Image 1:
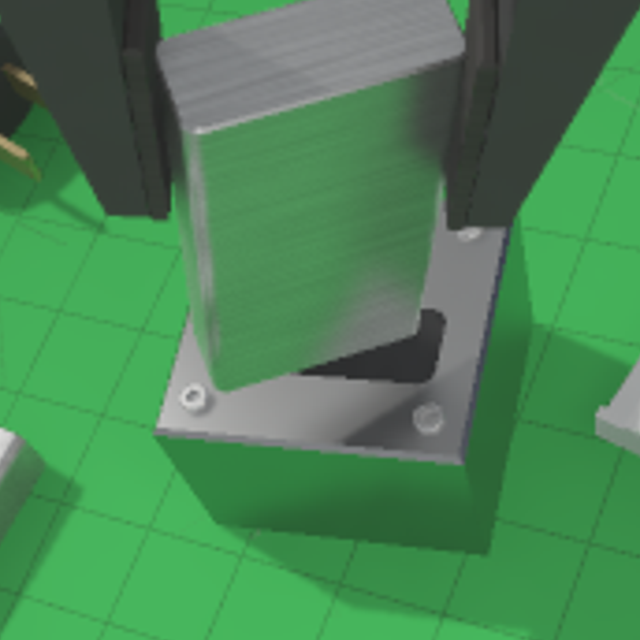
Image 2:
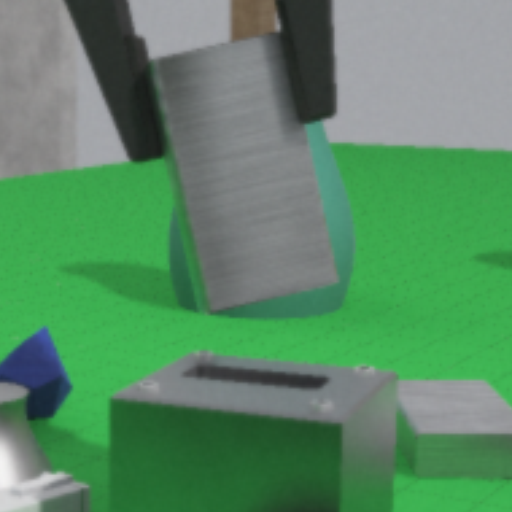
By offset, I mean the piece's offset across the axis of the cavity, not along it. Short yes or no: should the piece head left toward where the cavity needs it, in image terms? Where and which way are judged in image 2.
Yes

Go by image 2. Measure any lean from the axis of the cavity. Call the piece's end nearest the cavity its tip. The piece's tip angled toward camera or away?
toward

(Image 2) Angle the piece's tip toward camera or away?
away

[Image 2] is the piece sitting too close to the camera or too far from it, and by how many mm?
too far from the camera, 7.1 mm

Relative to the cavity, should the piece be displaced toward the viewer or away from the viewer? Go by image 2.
Toward the viewer

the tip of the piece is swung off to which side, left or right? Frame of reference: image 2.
right

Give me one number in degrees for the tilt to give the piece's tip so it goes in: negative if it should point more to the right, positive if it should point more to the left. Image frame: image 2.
+14°
